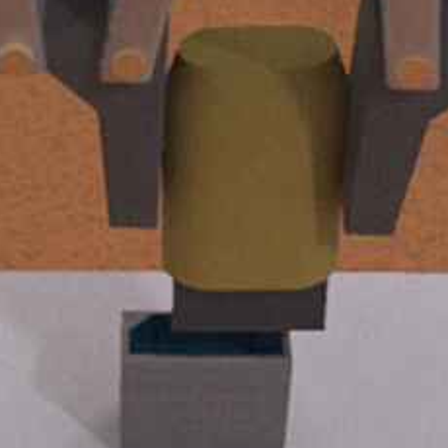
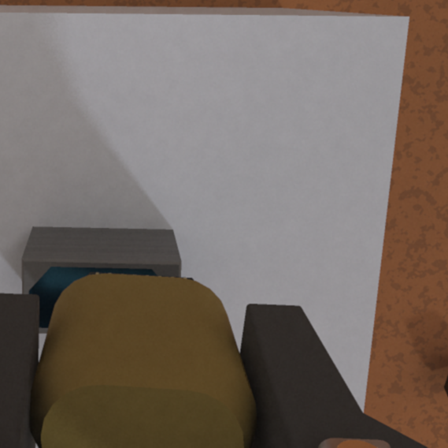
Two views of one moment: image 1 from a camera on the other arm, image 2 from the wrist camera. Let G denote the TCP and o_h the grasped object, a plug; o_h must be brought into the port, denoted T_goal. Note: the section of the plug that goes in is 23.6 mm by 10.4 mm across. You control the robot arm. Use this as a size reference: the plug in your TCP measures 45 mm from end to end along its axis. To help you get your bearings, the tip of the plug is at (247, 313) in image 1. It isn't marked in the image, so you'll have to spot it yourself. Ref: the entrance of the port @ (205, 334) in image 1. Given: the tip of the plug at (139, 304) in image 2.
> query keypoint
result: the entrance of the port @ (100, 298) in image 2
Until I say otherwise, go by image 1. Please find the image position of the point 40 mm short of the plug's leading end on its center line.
(255, 80)

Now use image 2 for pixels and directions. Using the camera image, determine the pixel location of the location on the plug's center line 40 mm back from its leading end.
(141, 420)

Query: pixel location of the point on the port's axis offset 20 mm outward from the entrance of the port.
(98, 348)

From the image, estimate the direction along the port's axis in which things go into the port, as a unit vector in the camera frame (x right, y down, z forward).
[0.04, -0.27, 0.96]

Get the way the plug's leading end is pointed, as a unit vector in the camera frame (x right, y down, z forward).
[0.07, -0.24, 0.97]

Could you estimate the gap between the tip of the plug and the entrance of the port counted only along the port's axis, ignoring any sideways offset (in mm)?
3.7 mm

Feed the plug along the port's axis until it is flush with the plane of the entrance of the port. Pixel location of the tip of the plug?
(138, 296)

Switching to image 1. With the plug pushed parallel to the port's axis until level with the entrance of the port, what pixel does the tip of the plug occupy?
(245, 332)

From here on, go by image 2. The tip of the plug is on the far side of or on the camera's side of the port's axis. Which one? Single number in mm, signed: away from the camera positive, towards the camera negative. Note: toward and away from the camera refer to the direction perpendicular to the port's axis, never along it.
-0.3

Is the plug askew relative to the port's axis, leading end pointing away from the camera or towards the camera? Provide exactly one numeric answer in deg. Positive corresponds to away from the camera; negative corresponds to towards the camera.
2

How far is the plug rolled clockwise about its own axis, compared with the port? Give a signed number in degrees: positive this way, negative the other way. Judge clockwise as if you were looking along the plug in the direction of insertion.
1

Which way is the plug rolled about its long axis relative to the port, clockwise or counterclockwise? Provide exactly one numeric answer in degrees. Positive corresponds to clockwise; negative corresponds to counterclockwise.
1

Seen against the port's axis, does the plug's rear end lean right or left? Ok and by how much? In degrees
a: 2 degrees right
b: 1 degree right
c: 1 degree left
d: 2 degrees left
d

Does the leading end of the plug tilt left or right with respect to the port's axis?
right

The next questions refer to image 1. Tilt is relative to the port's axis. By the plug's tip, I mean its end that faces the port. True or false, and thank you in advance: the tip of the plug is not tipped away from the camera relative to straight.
True

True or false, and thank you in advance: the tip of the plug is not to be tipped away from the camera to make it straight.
False

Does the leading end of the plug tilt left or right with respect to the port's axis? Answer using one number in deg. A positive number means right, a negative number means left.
2

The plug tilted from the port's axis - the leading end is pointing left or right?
right
